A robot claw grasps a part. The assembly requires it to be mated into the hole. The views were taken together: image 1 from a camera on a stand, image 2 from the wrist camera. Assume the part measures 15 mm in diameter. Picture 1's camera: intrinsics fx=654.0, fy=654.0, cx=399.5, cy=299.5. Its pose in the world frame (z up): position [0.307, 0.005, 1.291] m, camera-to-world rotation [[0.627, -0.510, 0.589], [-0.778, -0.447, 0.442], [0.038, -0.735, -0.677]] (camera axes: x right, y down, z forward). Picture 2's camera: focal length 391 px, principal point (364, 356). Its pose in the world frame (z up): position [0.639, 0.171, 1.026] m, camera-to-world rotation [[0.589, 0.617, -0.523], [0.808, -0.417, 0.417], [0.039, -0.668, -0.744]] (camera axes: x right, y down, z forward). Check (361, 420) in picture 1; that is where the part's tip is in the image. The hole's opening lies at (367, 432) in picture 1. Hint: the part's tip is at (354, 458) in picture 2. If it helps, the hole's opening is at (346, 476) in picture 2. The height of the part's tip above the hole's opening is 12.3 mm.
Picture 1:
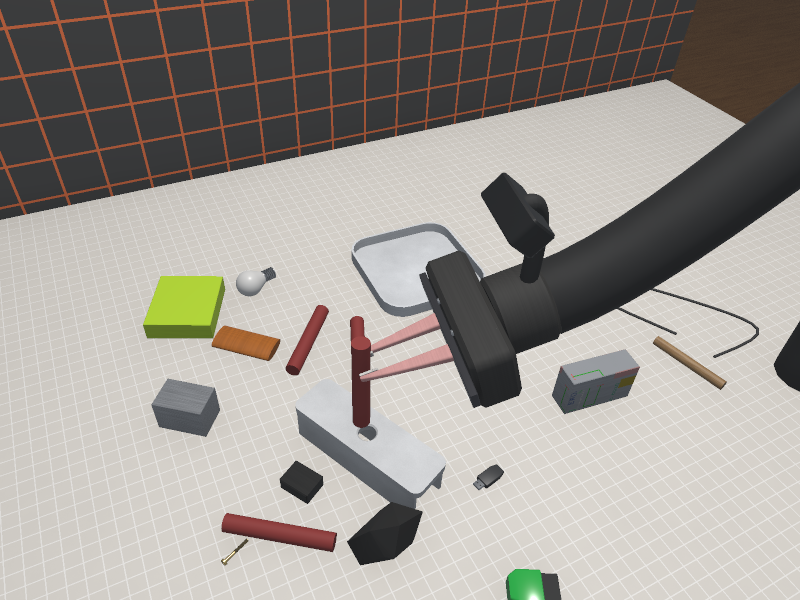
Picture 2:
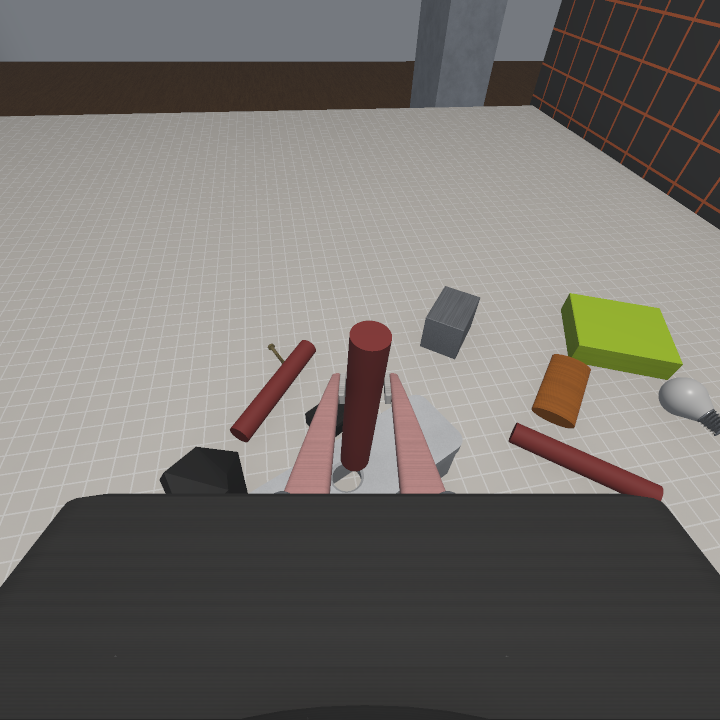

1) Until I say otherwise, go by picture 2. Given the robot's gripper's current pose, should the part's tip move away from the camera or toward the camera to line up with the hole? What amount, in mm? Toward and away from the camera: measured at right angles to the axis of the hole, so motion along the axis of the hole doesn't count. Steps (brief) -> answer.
Picture 2: leading end at (354, 458), hole at (346, 476)
Picture 1: leading end at (361, 420), hole at (367, 432)
Let g be the gap along the axis, d the offset away from picture 2's camera, and s the offset to the right in picture 2
s ≈ 3.9 mm
In picture 2 it looks 9.0 mm out along the axis: 0.42 g + 0.91 d - 0.02 s = 9.0
In picture 1 it looks 9.5 mm out along the axis: 0.59 g - 0.19 d + 0.79 s = 9.5
Solving: g = 12.3 mm, d = 4.3 mm
Final answer: 4.3 mm toward

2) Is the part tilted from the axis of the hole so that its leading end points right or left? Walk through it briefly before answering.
Leading end at (354, 458)
50 mm back along its center line: (361, 403)
If it were straight, that would be at (357, 402)
The difference has a component of 4.9 px right
At about 2.33 px/mm, that's 4.9 / 2.33 = 2.1 mm
Its upper end leans asin(2.1 / 50) = 2° that way, so its leading end points left
Final answer: left

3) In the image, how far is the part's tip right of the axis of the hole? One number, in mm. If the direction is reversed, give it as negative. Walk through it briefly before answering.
Leading end at (354, 458), hole at (346, 476)
Gap along the axis ≈ 12.3 mm
Pushed straight in, it lands at (354, 468)
Its miss has a component of 7.2 px right
Scale that way ≈ 1.84 px/mm
Offset = 7.2 / 1.84 = 3.9 mm
Final answer: 3.9

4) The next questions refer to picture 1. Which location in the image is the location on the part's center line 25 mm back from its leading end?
(361, 401)

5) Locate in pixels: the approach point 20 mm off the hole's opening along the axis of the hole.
(367, 417)

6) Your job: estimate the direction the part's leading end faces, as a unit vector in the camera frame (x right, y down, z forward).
[-0.03, 0.76, 0.65]

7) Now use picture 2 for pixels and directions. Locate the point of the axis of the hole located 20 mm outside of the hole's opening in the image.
(347, 458)

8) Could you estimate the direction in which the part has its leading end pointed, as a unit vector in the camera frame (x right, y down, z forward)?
[-0.08, 0.66, 0.75]

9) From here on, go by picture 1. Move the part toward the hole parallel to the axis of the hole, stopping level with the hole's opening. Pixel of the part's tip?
(361, 429)
